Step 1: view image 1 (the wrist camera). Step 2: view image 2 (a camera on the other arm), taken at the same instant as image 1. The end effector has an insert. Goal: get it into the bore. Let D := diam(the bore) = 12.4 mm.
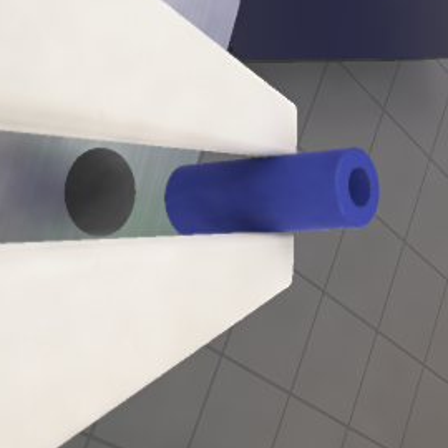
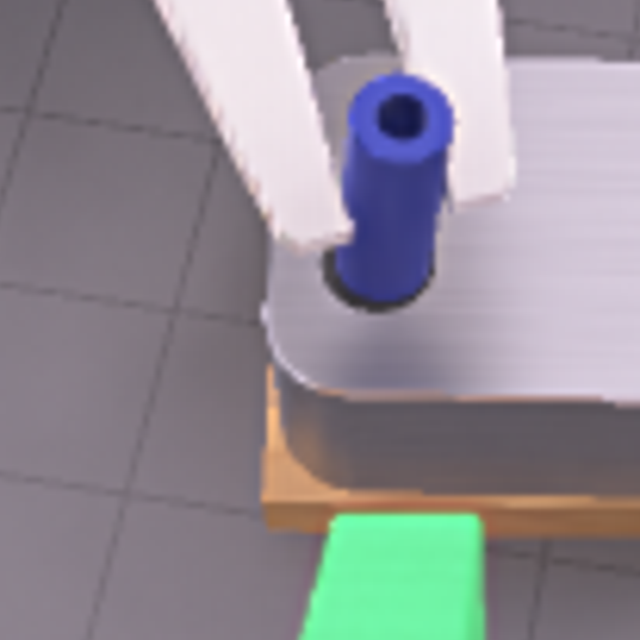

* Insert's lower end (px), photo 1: [189, 200]
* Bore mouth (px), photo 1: [101, 192]
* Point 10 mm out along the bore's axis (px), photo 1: [150, 193]
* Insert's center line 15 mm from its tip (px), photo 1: [277, 193]
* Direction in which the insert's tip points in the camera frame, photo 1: [-0.86, 0.06, 0.51]
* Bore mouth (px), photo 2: [378, 262]
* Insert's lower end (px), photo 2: [382, 257]
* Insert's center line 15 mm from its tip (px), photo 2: [392, 184]
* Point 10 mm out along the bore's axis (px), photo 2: [375, 213]
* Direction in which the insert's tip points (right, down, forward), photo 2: [-0.15, 0.45, 0.88]
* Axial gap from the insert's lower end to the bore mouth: 11.2 mm
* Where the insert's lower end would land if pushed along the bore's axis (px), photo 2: [386, 311]
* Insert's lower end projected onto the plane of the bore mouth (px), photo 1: [134, 198]
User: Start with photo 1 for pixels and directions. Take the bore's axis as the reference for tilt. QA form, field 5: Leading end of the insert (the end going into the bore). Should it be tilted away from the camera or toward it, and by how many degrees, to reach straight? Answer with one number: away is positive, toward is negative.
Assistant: 4°
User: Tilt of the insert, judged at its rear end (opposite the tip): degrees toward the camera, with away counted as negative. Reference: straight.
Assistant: -4°
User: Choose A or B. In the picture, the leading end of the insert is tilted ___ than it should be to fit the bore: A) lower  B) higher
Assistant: A
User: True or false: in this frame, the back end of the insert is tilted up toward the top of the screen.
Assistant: True
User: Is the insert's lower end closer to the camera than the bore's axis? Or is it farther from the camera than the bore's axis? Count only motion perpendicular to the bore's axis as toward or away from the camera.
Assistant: Farther
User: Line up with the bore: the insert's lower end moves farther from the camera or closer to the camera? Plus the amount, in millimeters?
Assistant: 6.0 mm closer
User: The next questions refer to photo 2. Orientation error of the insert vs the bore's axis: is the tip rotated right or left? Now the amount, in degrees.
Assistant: 6 deg left
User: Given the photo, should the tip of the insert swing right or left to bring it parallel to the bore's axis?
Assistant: Right
